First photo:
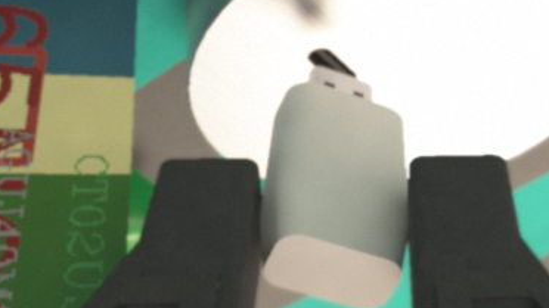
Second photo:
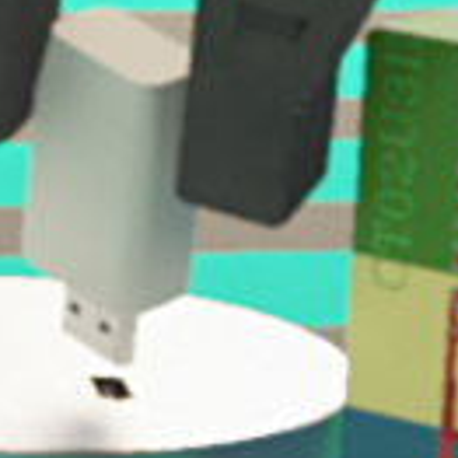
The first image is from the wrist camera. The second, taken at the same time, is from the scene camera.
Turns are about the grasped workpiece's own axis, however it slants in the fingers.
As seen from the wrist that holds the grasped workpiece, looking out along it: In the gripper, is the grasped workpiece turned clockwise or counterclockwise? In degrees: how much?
clockwise, 24°
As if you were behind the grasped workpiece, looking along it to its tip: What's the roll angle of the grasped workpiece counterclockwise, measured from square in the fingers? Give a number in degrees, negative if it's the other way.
-24
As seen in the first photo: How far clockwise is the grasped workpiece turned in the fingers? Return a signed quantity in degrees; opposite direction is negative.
24
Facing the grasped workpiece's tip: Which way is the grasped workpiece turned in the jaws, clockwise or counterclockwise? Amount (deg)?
counterclockwise, 24°
